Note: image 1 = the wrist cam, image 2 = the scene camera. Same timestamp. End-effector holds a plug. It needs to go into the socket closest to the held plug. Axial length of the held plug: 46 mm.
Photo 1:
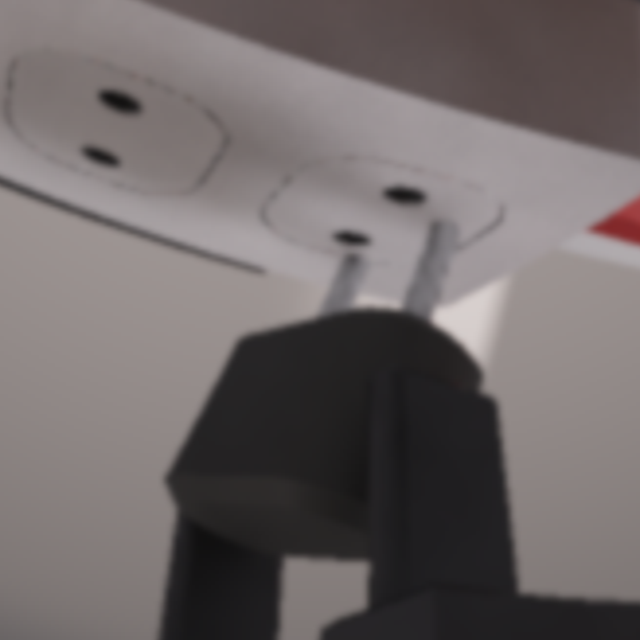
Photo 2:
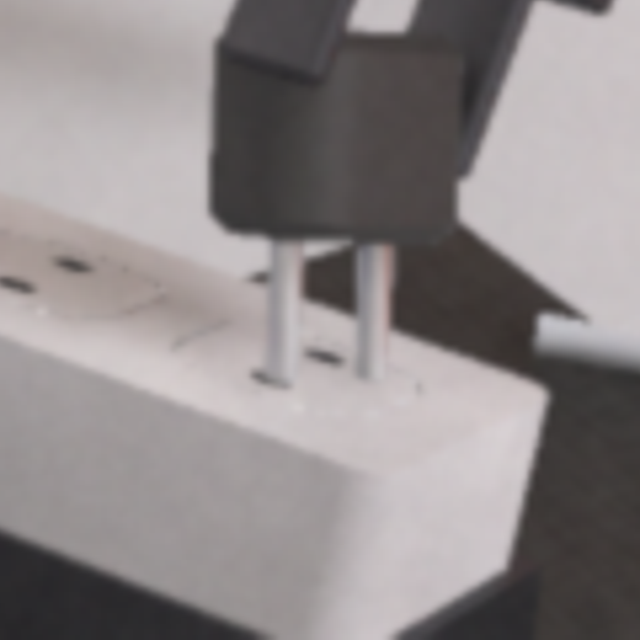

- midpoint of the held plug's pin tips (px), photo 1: [400, 244]
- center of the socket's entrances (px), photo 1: [376, 218]
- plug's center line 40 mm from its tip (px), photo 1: [297, 493]
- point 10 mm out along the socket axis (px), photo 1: [366, 285]
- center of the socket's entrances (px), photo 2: [298, 368]
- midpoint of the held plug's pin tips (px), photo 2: [326, 380]
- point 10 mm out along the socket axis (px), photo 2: [315, 296]
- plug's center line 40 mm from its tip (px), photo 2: [338, 73]
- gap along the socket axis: 1.0 mm
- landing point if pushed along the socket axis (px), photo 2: [324, 387]
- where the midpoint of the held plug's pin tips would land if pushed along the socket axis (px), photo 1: [400, 238]
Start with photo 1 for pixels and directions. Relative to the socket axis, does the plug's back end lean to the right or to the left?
left
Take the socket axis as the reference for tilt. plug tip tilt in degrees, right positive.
11
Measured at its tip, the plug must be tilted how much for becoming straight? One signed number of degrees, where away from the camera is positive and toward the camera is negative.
-11°
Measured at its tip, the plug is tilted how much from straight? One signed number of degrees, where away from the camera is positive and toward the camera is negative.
+11°
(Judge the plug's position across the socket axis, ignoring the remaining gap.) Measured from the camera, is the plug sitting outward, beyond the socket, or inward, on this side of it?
Outward
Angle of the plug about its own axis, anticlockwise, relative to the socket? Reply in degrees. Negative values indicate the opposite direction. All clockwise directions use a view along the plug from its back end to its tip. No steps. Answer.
-17
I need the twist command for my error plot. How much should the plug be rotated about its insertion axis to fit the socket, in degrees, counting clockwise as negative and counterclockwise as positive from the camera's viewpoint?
17°
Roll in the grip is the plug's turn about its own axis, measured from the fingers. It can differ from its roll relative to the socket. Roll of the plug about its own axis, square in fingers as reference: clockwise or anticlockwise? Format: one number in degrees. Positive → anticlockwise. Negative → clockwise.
-10
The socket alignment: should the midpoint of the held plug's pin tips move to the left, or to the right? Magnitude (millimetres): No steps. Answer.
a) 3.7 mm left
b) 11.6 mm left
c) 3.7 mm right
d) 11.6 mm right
a
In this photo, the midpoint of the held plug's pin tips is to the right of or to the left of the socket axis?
right
